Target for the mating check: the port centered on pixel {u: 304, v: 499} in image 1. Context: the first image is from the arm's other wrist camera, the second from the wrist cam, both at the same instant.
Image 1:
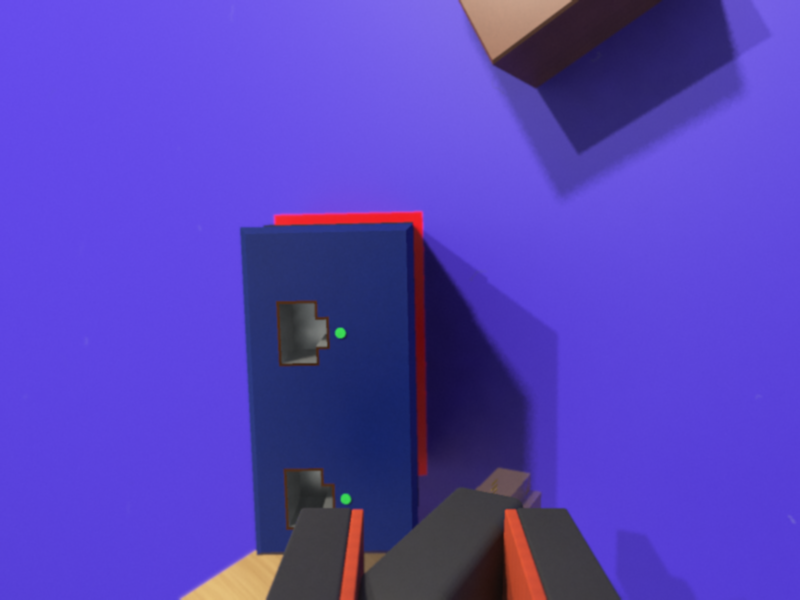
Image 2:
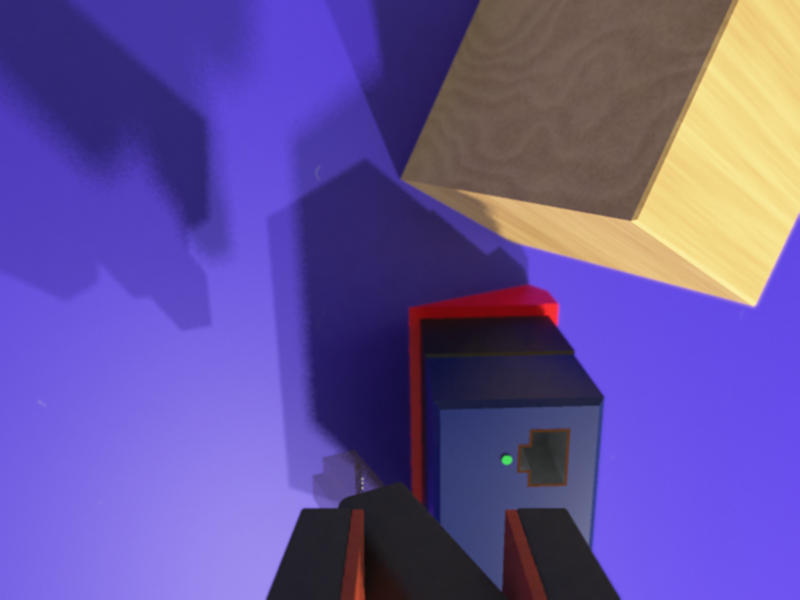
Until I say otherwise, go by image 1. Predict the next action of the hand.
Tilt the gripped plug's back end 27° to the right, pivoting on its leading end. Shift the gripped plug 0.042 m to the left and 0.002 m further from the camera. Then push it straight in.
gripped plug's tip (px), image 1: [513, 498]
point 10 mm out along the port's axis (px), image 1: [296, 521]
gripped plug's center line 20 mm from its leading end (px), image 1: [478, 540]
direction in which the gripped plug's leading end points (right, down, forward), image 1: [0.46, -0.10, 0.88]
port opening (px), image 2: [548, 458]
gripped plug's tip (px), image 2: [338, 479]
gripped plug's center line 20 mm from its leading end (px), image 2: [383, 538]
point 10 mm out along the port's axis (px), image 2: [560, 485]
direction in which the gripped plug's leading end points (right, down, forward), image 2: [-0.46, -0.28, 0.85]
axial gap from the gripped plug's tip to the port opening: 0.004 m
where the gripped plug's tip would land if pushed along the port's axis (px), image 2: [340, 468]
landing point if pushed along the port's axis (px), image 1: [510, 490]
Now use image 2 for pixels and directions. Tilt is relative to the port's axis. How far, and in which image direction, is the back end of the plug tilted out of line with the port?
26° to the right
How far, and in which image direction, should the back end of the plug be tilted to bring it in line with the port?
26° to the left
